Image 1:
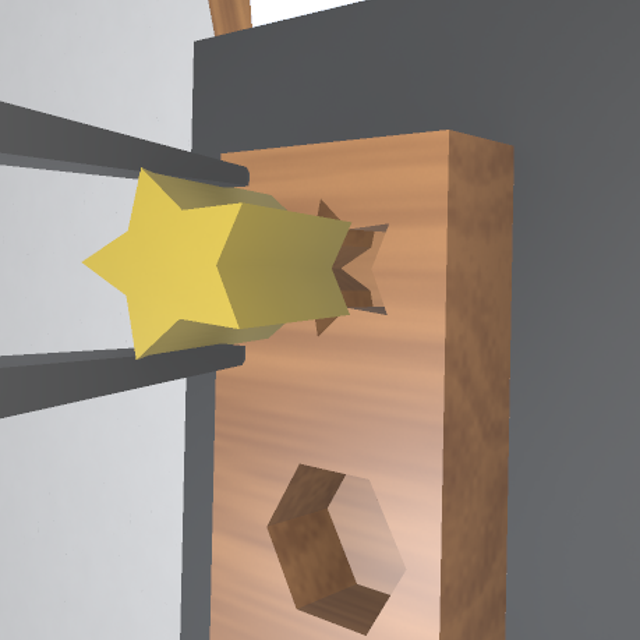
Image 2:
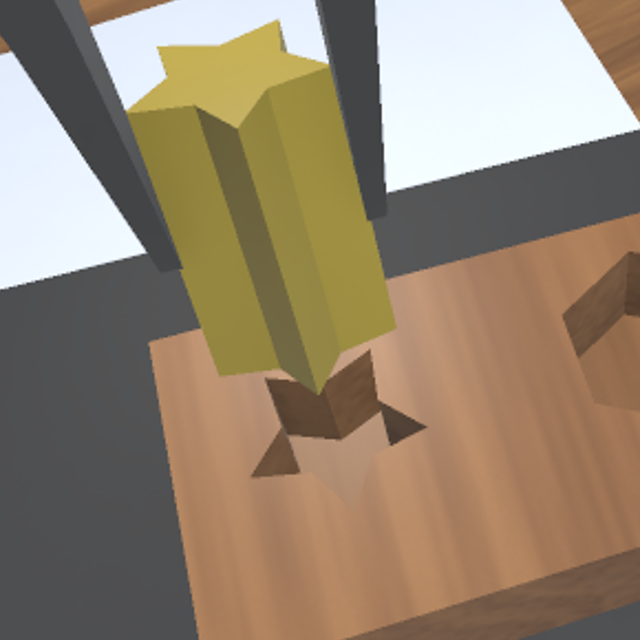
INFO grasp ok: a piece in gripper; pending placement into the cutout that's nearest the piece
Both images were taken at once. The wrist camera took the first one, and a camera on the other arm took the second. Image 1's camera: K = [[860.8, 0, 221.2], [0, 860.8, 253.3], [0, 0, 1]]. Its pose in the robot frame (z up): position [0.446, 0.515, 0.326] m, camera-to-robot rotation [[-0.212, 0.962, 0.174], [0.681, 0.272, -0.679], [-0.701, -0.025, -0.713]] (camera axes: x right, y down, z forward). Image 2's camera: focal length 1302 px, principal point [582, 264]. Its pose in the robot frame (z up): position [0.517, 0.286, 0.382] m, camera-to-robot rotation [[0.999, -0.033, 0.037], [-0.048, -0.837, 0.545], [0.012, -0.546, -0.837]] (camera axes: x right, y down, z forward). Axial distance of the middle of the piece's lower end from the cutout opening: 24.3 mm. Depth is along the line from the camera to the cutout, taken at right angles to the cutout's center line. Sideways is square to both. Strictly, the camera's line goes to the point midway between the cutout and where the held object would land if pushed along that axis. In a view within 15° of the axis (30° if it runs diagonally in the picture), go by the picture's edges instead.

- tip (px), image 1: [291, 267]
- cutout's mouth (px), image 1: [337, 268]
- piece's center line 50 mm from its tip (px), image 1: [174, 264]
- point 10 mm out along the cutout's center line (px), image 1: [310, 267]
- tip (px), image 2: [305, 334]
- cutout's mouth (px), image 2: [333, 427]
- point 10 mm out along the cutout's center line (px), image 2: [325, 402]
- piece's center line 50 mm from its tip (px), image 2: [230, 88]
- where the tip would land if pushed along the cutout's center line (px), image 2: [326, 398]
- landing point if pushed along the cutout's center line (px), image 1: [359, 268]

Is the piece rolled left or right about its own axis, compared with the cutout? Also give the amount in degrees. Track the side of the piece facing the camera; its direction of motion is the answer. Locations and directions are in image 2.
0.0 deg

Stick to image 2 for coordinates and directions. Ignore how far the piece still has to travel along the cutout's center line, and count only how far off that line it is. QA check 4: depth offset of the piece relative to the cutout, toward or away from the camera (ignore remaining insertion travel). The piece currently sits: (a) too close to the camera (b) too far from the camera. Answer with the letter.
b

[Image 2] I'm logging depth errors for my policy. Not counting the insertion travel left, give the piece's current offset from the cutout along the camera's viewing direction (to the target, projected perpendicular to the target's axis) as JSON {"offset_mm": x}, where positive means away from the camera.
{"offset_mm": 6.2}

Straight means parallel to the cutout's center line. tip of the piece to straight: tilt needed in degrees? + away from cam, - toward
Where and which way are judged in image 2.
+17.9°

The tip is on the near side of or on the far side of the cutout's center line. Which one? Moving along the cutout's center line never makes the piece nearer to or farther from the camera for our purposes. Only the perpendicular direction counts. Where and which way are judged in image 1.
near side

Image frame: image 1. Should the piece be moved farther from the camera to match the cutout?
Yes

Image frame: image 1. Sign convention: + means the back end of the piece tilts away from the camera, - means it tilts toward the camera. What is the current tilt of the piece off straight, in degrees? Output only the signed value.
-18.0
